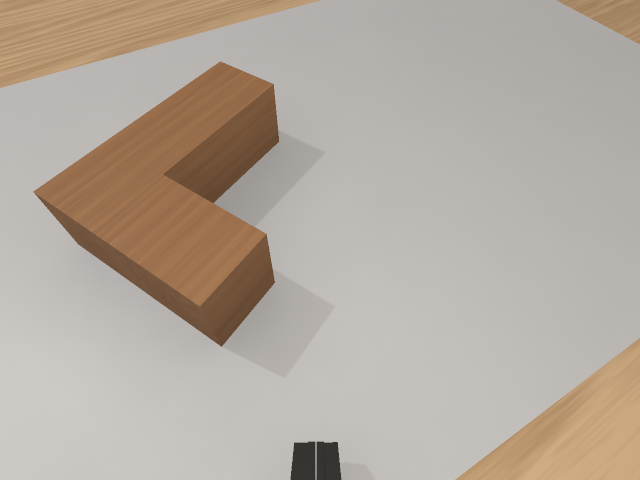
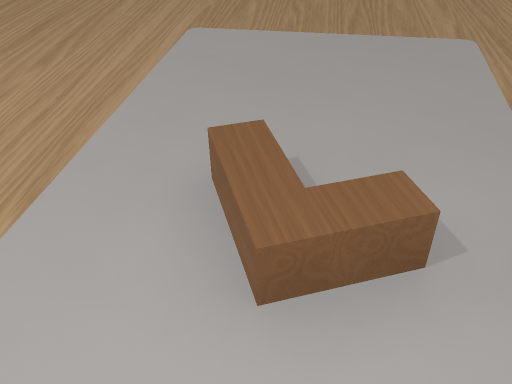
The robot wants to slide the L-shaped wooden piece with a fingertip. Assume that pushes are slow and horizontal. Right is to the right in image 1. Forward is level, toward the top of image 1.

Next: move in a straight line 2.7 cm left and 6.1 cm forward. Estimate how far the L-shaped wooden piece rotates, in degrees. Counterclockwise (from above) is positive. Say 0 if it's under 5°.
0
